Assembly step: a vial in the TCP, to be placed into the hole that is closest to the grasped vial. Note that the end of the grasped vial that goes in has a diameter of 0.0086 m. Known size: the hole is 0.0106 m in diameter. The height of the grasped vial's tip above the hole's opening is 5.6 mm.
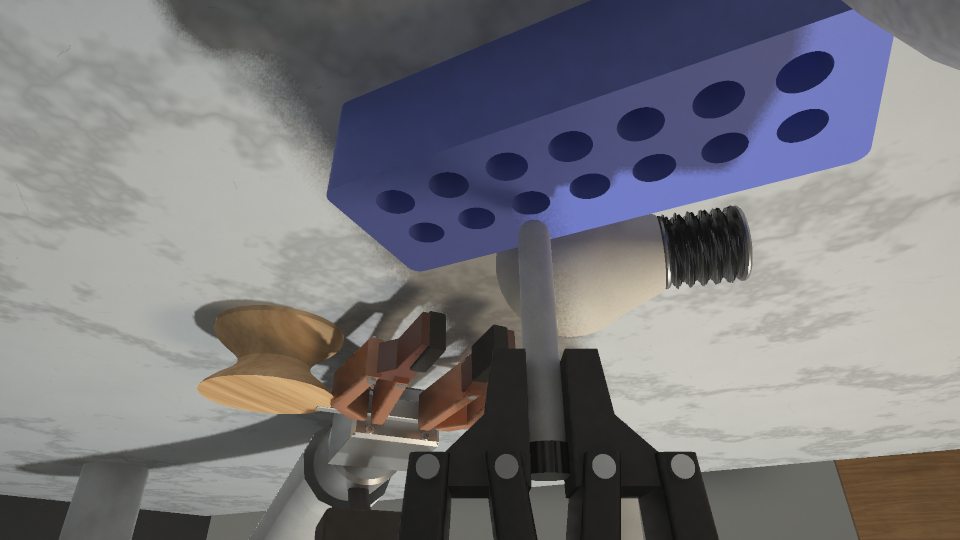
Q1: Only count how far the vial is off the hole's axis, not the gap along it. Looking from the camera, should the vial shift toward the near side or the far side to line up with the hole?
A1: Near side

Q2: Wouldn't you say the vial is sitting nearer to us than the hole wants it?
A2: No

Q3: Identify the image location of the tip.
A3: [533, 222]

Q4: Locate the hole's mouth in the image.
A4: [530, 203]

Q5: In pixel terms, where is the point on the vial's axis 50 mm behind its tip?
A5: [544, 406]

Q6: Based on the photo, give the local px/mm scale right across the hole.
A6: 3.7

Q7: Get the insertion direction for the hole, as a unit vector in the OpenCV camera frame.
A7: [0.00, -0.87, 0.50]

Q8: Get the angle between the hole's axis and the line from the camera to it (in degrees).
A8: 53°

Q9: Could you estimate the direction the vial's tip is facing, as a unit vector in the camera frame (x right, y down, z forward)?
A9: [0.00, -0.87, 0.50]

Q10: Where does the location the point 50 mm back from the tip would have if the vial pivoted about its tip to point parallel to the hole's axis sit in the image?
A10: [544, 406]

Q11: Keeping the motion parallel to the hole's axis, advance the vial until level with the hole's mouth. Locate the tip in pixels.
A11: [532, 206]
